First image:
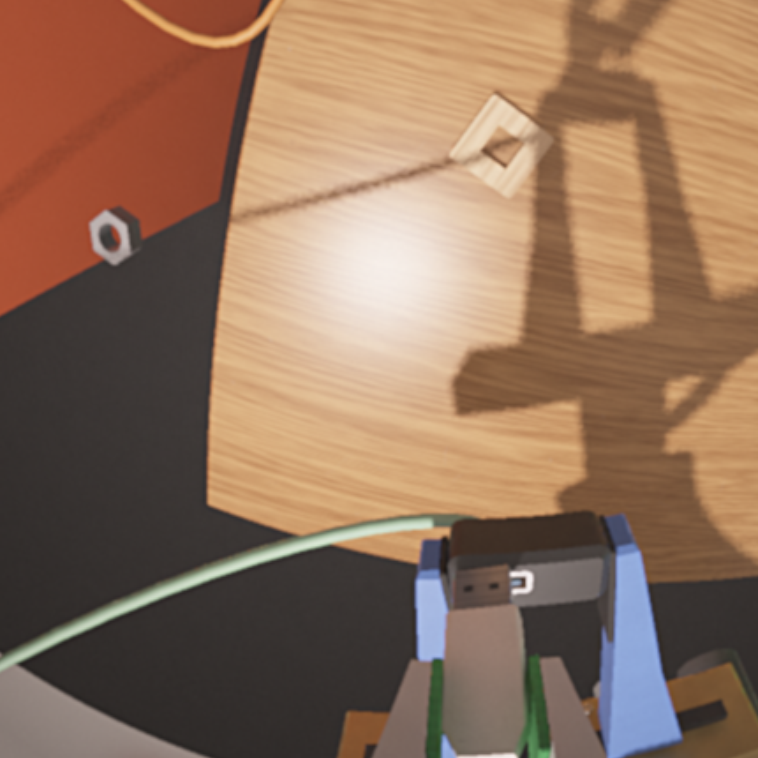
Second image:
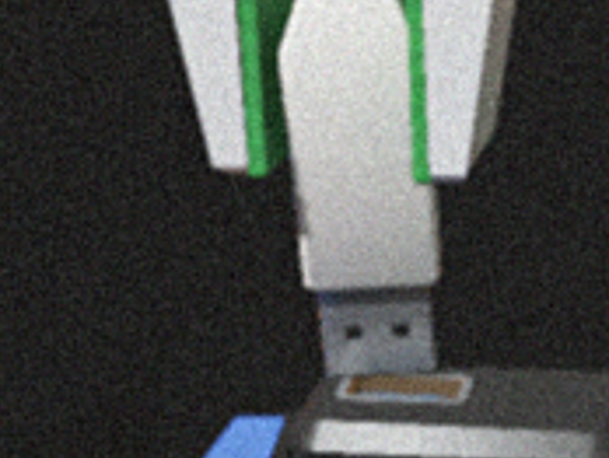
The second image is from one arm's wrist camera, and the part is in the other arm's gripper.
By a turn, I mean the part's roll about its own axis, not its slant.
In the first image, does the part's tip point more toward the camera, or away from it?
away
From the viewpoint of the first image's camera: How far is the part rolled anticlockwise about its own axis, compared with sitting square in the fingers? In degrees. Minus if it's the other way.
11
